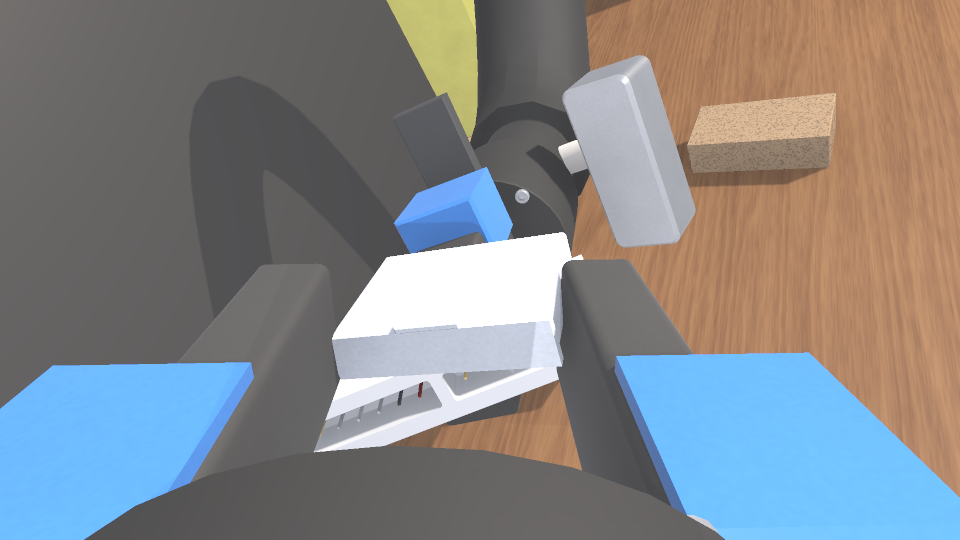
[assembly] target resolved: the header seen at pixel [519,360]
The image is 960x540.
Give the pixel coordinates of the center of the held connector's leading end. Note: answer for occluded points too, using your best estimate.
(476, 262)

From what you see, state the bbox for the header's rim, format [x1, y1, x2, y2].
[440, 316, 600, 401]

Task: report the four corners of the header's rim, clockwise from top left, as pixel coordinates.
(440, 374), (588, 316), (600, 346), (456, 401)

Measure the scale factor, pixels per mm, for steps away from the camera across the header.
3.4

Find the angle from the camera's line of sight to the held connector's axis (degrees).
35°

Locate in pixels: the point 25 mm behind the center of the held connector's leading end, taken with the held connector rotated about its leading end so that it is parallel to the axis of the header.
(478, 321)

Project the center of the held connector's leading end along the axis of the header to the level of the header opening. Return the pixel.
(475, 237)

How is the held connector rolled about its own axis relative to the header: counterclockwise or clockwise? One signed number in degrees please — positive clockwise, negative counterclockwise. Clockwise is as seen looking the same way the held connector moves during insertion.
9

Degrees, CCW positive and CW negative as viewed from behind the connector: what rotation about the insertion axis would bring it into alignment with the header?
9°

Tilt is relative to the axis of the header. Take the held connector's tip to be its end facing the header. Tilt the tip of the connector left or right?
Left

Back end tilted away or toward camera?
away

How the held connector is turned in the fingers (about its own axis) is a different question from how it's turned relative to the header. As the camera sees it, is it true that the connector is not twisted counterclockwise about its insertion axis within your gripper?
No

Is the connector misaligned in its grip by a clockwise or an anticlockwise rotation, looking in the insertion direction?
Anticlockwise

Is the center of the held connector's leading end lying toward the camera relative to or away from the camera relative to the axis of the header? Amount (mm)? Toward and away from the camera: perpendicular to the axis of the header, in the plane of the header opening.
Toward, 33.9 mm

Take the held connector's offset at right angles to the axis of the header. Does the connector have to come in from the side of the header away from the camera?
No
